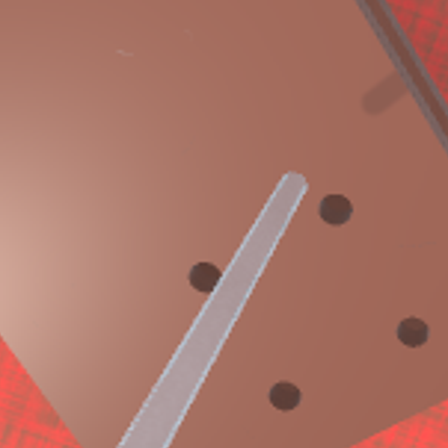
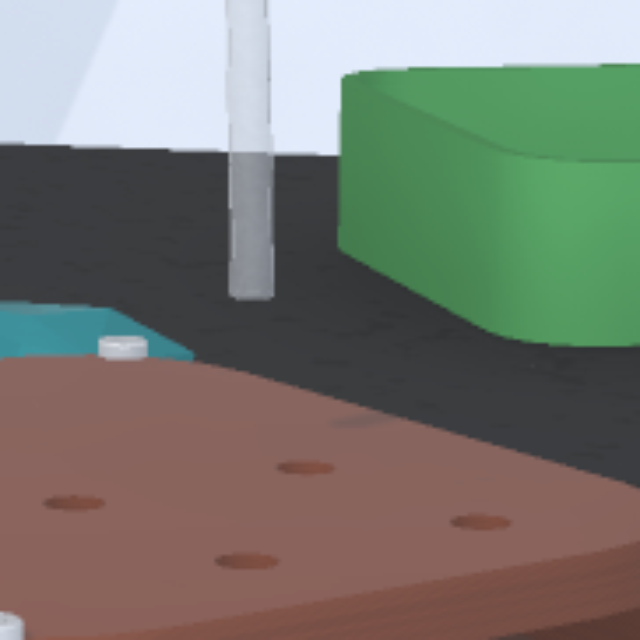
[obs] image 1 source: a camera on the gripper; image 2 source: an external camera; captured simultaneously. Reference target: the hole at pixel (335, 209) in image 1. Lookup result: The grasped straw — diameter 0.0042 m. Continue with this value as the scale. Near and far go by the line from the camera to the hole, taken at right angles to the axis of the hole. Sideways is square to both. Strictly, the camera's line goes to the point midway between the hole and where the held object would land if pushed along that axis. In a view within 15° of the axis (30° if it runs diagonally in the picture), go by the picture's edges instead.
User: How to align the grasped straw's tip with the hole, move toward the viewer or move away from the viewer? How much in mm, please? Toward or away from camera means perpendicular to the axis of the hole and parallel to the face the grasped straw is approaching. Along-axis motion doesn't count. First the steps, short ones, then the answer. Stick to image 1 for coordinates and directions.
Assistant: Image 1: leading end at (293, 184), hole at (335, 209)
Image 2: leading end at (252, 295), hole at (305, 468)
Let g be the gap along the axis, d the offset away from image 1's camera, and s the offset to the right in image 1
s ≈ -8.0 mm
In image 1 it looks -1.4 mm out along the axis: 0.41 g + 0.91 d + 0.05 s = -1.4
In image 2 it looks 16.9 mm out along the axis: 0.97 g - 0.21 d - 0.06 s = 16.9
Solving: g = 15.2 mm, d = -8.0 mm
=> 8.0 mm away
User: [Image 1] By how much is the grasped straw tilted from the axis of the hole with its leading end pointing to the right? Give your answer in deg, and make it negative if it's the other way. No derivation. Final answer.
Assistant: +1
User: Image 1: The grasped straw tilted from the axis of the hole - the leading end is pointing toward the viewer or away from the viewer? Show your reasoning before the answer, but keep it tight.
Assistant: If it were straight, the grasped straw would be seen about 24° from end-on
It's seen about 26° from end-on
Its back end leans 26 - 24 = 2° away from the viewer, so its leading end points toward the viewer
=> toward
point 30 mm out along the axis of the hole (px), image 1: (304, 289)
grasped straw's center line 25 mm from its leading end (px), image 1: (253, 255)
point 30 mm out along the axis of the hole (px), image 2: (309, 161)
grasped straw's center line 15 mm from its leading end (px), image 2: (250, 143)
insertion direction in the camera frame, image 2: [-0.05, 0.97, 0.25]
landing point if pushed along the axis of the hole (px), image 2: (251, 444)
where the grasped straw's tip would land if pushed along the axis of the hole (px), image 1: (310, 152)
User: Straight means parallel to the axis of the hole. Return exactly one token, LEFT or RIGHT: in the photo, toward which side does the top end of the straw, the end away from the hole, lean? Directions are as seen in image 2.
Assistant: LEFT
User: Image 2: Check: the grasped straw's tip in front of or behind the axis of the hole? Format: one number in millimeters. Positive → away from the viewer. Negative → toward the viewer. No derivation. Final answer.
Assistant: +9.9
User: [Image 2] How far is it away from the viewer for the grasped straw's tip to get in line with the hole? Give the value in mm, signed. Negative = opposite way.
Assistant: -9.9
